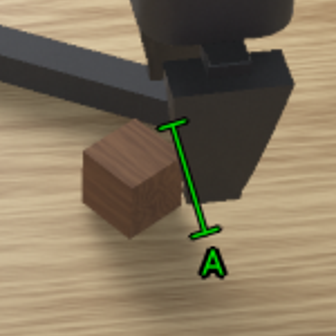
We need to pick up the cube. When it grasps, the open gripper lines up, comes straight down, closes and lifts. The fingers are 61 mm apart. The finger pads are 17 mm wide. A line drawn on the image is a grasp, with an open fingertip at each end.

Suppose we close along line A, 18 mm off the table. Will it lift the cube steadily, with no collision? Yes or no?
No
